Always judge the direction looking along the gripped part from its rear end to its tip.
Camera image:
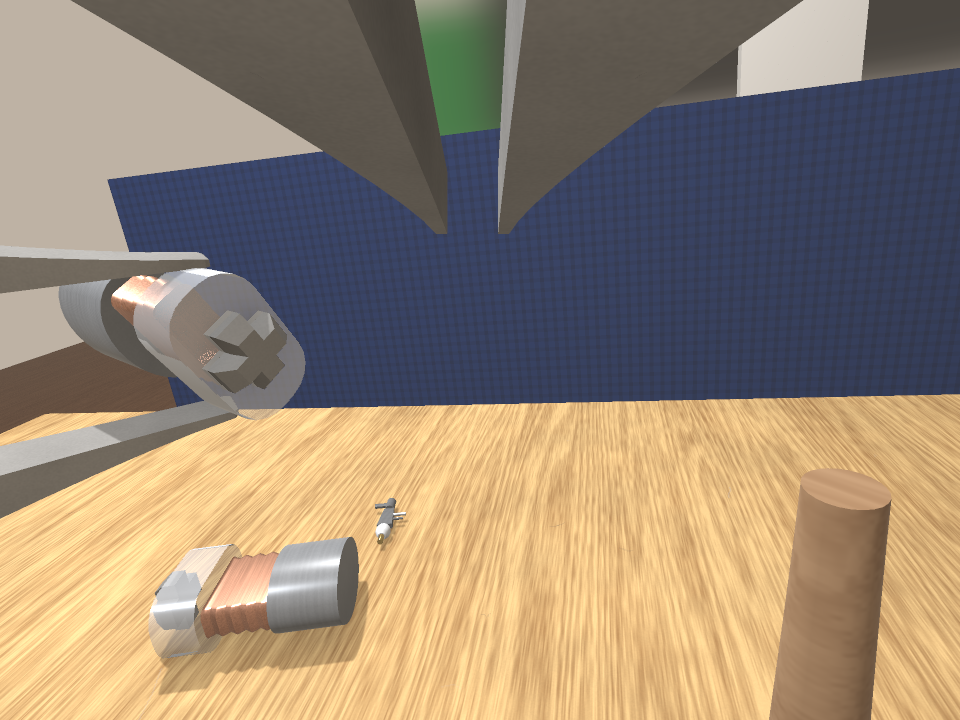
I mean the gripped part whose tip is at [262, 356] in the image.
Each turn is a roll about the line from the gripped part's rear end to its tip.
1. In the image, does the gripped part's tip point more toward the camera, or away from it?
Toward
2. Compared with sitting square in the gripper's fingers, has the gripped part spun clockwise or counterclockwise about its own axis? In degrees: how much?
Clockwise, 30.4°
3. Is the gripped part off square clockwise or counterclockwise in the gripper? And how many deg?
Clockwise, 30.4°
